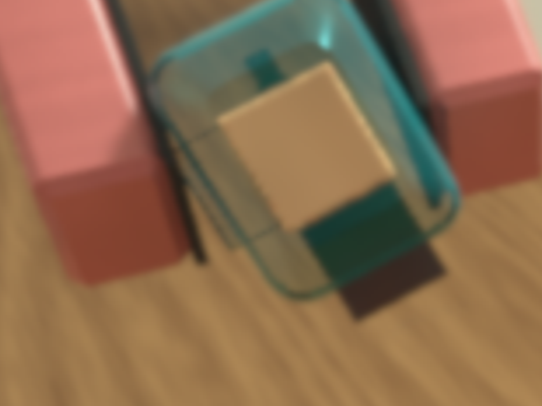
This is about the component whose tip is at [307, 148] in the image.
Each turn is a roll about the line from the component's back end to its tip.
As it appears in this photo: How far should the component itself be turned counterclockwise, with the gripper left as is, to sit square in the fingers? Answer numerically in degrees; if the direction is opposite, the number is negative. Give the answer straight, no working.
-14
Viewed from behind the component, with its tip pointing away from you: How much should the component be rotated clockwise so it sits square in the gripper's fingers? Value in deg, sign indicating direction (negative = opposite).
-14
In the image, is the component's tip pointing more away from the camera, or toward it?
Toward
